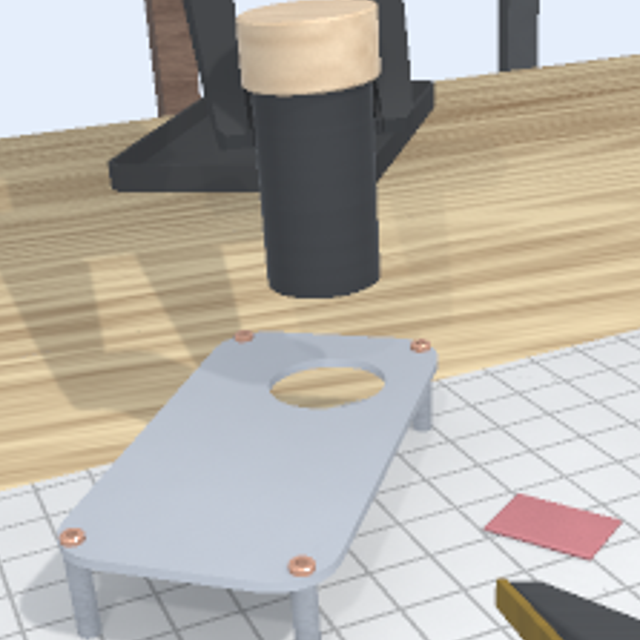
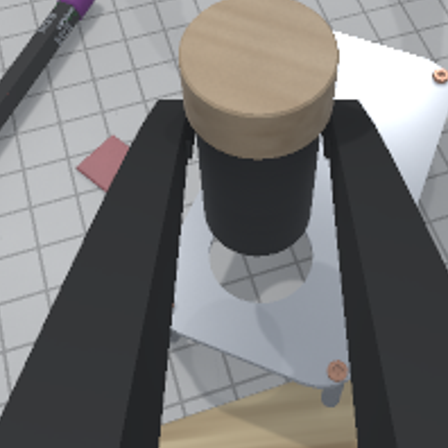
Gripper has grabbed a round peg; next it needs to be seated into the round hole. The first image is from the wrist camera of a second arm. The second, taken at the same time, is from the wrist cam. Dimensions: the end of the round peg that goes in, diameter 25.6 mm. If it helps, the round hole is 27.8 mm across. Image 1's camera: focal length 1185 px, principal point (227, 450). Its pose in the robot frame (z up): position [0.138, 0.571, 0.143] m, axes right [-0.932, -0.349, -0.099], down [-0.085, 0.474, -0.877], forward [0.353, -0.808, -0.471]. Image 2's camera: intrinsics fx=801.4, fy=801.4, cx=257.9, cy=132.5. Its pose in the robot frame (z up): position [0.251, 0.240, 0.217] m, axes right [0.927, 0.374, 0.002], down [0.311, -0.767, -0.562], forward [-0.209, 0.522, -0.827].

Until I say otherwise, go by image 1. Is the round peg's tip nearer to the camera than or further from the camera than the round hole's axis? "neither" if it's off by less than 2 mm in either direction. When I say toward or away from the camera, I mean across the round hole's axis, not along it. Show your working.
Image 1: leading end at (323, 278), round hole at (326, 382)
Image 2: leading end at (257, 207), round hole at (260, 253)
Let g be the gap along the axis, d the offset away from image 1's camera, and s the offset to the right in image 1
s ≈ 0.9 mm
In image 1 it looks 23.7 mm out along the axis: 0.9 g + 0.43 d = 23.7
In image 2 it looks 10.9 mm out along the axis: 0.43 g - 0.9 d + 0.06 s = 10.9
Solving: g = 26.1 mm, d = 0.4 mm
So: neither
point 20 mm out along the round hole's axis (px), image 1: (321, 303)
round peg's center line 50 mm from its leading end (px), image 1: (308, 50)
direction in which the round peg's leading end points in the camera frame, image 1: [0.10, 0.88, 0.47]
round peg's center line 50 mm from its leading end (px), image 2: (258, 78)
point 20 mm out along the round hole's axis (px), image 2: (261, 218)
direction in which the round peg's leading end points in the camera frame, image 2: [0.00, 0.56, 0.83]
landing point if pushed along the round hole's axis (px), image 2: (257, 254)
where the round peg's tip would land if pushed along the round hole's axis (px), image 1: (330, 381)
